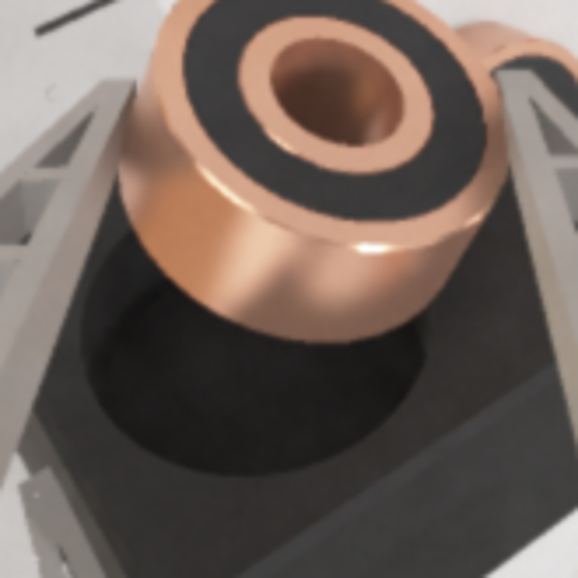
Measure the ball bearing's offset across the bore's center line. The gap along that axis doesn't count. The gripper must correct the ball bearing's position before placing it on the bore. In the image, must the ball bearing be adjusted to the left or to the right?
To the left
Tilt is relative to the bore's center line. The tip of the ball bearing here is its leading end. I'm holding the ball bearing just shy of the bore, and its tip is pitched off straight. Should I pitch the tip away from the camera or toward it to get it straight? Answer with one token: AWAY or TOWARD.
TOWARD
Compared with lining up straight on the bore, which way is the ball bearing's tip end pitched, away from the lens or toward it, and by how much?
Away from the lens, 3.4°
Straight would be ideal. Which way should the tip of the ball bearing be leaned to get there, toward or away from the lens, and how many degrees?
Toward the lens, 3.4°
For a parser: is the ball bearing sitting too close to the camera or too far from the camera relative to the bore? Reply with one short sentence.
It is too far from the camera.
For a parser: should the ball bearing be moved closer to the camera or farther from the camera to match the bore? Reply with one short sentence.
It should be moved closer to the camera.
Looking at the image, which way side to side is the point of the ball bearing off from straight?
Left
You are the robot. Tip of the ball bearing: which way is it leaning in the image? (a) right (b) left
b
